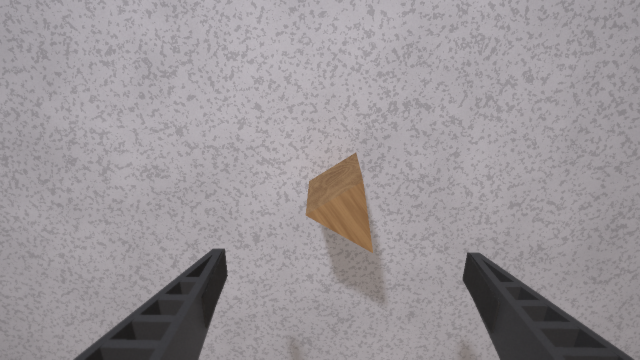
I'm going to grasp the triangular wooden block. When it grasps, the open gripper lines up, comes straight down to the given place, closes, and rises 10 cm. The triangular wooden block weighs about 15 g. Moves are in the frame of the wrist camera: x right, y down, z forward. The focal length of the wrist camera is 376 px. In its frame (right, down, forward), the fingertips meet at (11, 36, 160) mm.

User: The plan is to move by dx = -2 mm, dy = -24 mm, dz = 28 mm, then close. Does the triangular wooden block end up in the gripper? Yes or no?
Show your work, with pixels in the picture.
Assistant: Open fingertips: (236, 203) and (439, 205)
Their height above the table: 34 mm
Way in: clear.
The fingers overlap it by 9 mm from their tips.
Width at the pads: 30 mm
Once gripped, the pads press on it about 5° from head-on.
Weight: about 15 g
Center of mass: (345, 198), 5 mm horizontally from the middle of where it's gripped
The pads can hold that.
Answer: Yes

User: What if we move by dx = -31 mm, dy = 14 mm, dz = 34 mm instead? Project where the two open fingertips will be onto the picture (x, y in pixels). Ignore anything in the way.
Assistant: (182, 275) and (379, 278)

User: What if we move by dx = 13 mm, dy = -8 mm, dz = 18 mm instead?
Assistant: (263, 236) and (477, 239)

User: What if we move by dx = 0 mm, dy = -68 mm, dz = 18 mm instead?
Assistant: (236, 110) and (449, 113)
